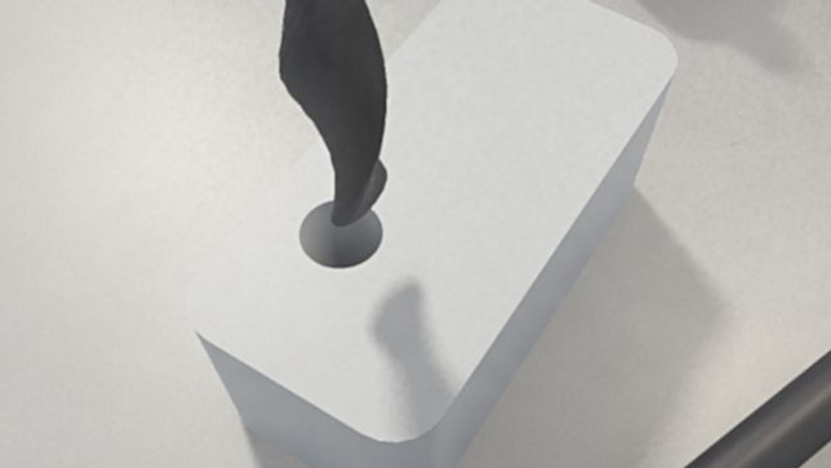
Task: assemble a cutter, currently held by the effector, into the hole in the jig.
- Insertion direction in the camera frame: [-0.01, 0.43, 0.90]
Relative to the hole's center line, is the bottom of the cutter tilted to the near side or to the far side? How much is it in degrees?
Near side, 2°
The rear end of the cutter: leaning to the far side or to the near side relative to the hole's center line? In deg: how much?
Far side, 2°
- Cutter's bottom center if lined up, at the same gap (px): [333, 181]
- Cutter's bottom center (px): [359, 195]
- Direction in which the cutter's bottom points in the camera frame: [0.06, 0.45, 0.89]
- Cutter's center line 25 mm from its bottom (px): [323, 27]
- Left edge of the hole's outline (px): [299, 238]
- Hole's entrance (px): [341, 233]
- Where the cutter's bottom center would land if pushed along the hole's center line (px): [365, 245]
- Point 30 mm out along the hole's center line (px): [314, 64]
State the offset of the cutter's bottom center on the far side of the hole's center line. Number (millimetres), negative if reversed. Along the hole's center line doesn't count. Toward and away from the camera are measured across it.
-2.5
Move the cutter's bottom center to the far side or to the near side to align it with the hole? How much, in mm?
Far side, 2.5 mm
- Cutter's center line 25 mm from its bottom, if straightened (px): [341, 32]
